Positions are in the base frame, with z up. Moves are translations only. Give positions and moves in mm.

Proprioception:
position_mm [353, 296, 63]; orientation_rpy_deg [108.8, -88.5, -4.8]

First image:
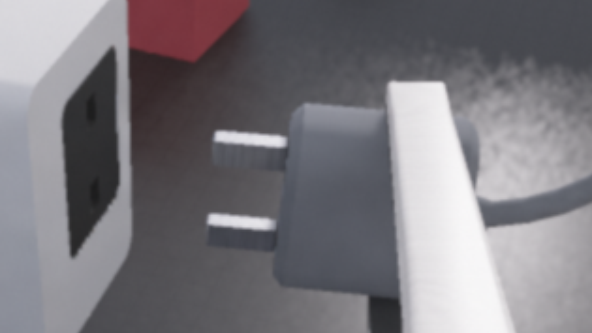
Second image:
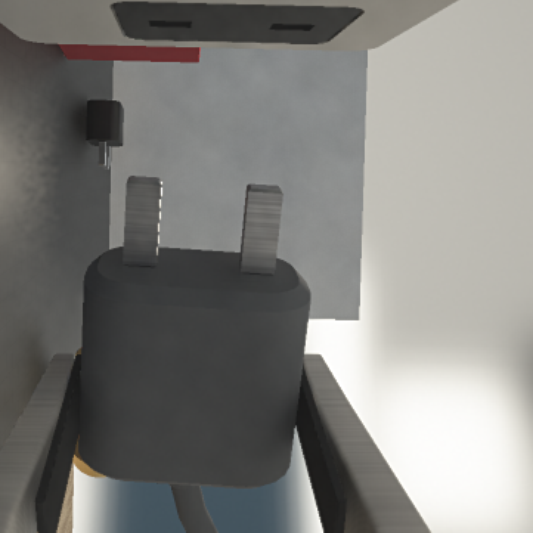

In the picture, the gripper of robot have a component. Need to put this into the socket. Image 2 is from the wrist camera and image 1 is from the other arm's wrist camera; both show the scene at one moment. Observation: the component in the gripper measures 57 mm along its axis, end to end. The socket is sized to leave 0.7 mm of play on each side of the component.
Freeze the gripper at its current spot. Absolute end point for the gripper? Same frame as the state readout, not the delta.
[353, 296, 63]
